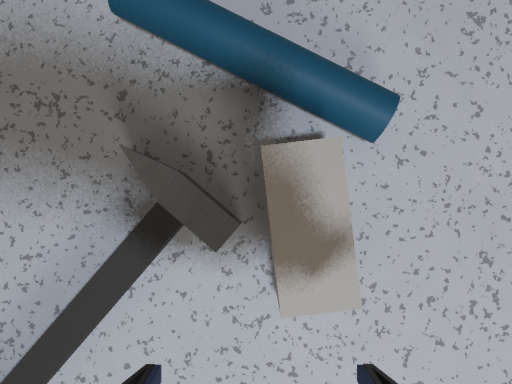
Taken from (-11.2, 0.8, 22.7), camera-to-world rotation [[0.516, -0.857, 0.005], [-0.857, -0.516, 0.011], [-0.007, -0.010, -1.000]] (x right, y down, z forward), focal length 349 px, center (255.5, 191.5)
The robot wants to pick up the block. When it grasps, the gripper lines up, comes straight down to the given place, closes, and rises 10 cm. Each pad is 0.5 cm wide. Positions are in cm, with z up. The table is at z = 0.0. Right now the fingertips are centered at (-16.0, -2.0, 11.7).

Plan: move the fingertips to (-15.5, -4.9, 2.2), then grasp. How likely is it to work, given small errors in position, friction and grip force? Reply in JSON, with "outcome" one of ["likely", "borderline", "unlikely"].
{"outcome": "unlikely"}
